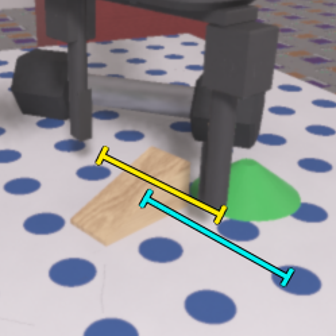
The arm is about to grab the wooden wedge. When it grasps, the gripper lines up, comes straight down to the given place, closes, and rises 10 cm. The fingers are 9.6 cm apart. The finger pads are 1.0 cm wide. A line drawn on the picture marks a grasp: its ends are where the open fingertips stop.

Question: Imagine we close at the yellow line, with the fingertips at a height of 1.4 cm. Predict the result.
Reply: It's held firmly, and lifts cleanly.
